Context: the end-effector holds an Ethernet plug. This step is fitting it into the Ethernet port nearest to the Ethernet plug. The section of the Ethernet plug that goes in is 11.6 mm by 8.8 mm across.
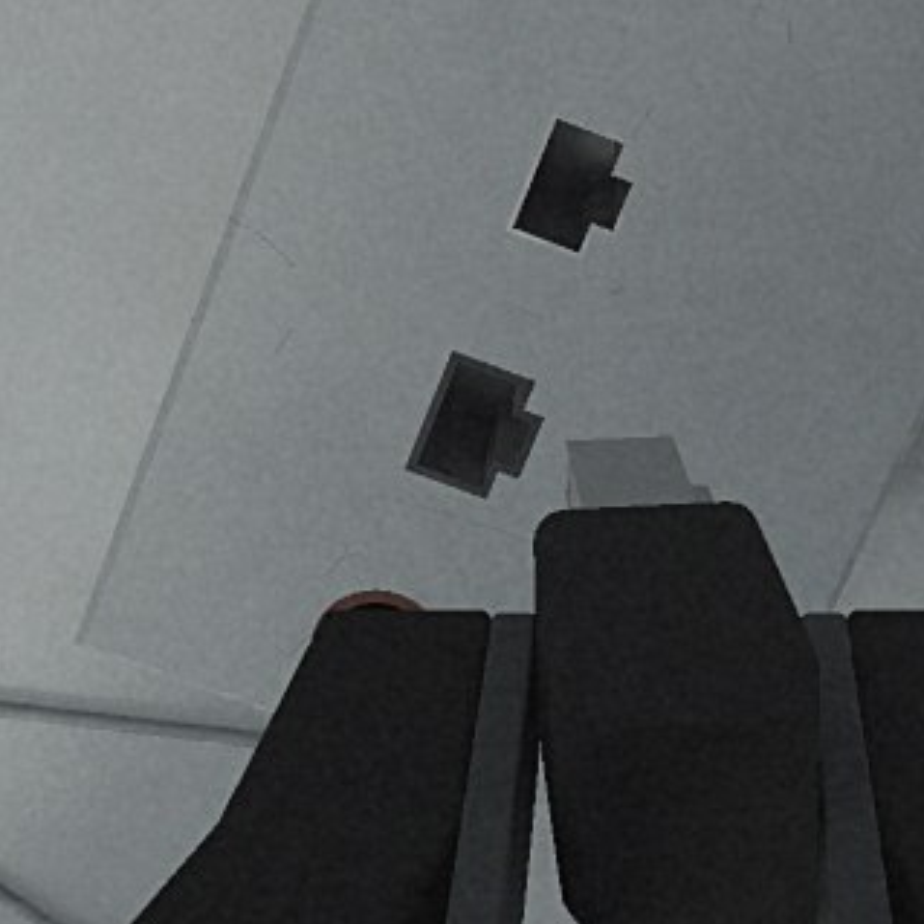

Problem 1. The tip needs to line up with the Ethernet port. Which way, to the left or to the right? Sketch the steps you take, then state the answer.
Tip at [619, 525], Ethernet port at [568, 186]
Gap along the axis ≈ 79.4 mm
Pushed straight in, it lands at [637, 151]
Its miss has a component of 65.8 px to the right
Scale that way ≈ 10.42 px/mm
Offset = 65.8 / 10.42 = 6.3 mm
=> Left

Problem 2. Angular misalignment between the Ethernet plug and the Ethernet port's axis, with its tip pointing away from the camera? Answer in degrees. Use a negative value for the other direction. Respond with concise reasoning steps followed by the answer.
Tip at [619, 525]
30 mm back along its center line: [679, 744]
If it were straight, that would be at [606, 799]
The difference has a component of 57.1 px nearer to the camera
At about 17.72 px/mm, that's 57.1 / 17.72 = 3.2 mm
Its back end leans asin(3.2 / 30) = 6° that way, so its tip points further from the camera
=> 6

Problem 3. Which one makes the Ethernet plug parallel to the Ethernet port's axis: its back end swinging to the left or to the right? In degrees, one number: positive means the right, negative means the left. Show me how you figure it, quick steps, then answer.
Tip at [619, 525]
30 mm back along its center line: [679, 744]
If it were straight, that would be at [606, 799]
The difference has a component of 66.9 px to the right
At about 20.22 px/mm, that's 66.9 / 20.22 = 3.3 mm
Its back end leans asin(3.3 / 30) = 6° that way, so its tip points to the left
=> -6

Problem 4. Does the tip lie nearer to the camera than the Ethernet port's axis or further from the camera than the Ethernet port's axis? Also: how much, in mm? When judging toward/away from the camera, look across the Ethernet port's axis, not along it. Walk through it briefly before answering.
Tip at [619, 525], Ethernet port at [568, 186]
Gap along the axis ≈ 79.4 mm
Pushed straight in, it lands at [637, 151]
Its miss has a component of 40.6 px nearer to the camera
Scale that way ≈ 9.93 px/mm
Offset = 40.6 / 9.93 = 4.1 mm
=> 4.1 mm nearer

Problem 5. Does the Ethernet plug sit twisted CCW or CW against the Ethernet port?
It sits twisted 22° CCW.
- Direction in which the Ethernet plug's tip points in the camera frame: [-0.12, -0.20, 0.97]
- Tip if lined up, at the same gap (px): [513, 575]
